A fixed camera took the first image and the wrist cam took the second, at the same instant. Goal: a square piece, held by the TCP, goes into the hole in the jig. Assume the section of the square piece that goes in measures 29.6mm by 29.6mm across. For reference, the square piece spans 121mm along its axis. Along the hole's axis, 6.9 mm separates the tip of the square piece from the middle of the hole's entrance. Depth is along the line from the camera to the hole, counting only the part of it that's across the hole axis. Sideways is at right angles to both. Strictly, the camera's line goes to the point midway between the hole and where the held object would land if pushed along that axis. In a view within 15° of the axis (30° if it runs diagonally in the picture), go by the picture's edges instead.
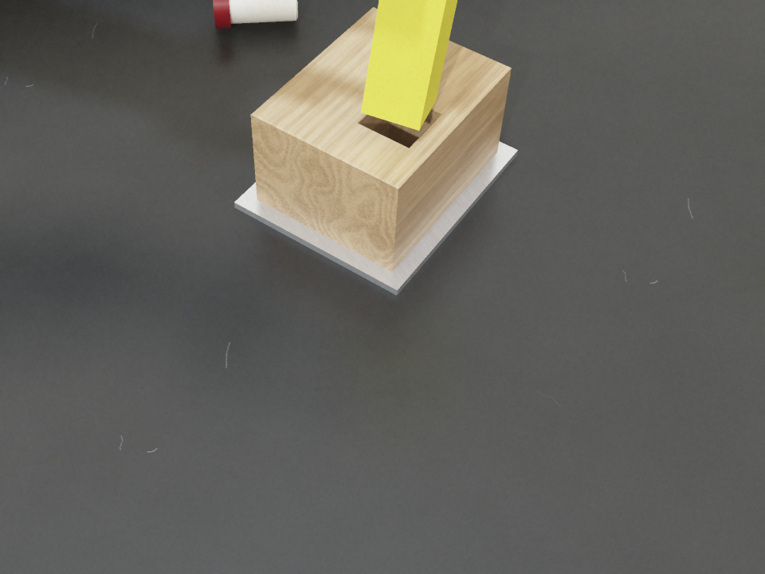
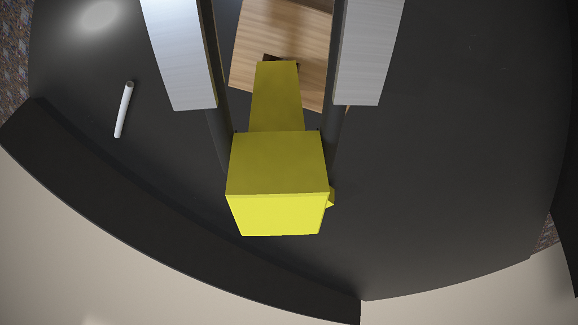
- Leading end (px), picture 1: (399, 106)
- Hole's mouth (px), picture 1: (400, 118)
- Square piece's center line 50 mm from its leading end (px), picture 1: (416, 14)
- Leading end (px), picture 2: (276, 77)
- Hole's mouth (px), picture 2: (277, 74)
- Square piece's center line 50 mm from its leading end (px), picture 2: (277, 117)
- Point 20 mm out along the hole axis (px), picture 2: (273, 86)
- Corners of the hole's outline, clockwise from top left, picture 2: (264, 53), (300, 64), (290, 93), (257, 84)
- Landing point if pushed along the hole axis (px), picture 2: (278, 73)
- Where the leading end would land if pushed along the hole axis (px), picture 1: (398, 117)
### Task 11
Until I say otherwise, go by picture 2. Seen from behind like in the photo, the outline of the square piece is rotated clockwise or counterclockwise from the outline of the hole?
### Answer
counterclockwise
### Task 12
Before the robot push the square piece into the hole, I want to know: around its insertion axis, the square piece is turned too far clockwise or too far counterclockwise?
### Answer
Too far counterclockwise
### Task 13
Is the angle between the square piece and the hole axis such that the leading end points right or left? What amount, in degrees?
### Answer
Left, 11 degrees
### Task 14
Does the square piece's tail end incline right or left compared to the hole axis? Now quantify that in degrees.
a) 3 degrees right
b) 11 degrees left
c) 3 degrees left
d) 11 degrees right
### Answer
d
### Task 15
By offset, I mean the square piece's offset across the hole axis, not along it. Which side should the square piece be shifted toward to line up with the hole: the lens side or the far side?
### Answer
the far side
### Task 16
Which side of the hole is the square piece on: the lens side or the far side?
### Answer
the lens side
